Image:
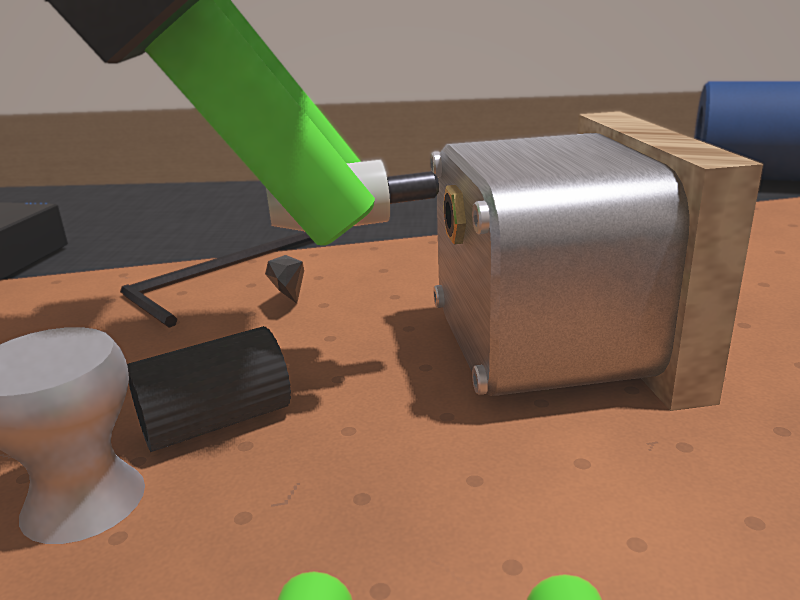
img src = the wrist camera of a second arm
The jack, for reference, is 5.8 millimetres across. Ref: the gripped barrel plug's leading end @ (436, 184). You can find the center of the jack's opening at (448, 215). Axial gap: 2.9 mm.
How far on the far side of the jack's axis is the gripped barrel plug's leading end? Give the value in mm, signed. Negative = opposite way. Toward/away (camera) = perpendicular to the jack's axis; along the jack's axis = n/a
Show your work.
Leading end at (436, 184), jack at (448, 215)
Gap along the axis ≈ 2.9 mm
Pushed straight in, it lands at (450, 183)
Its miss has a component of 4.2 px nearer to the camera
Scale that way ≈ 0.97 px/mm
Offset = 4.2 / 0.97 = 4.3 mm
So: -4.3
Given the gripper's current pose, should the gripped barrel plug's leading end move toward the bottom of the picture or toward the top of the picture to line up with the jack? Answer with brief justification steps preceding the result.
Leading end at (436, 184), jack at (448, 215)
Gap along the axis ≈ 2.9 mm
Pushed straight in, it lands at (450, 183)
Its miss has a component of 31.7 px toward the top of the picture
Scale that way ≈ 4.87 px/mm
Offset = 31.7 / 4.87 = 6.5 mm
So: Down
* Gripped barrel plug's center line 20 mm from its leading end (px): (339, 196)
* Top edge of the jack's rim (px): (447, 201)
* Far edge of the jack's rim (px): (446, 214)
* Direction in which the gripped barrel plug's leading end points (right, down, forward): [0.97, -0.15, 0.17]
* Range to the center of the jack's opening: 14.6 cm
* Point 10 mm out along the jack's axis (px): (401, 219)
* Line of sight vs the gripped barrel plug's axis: 76°
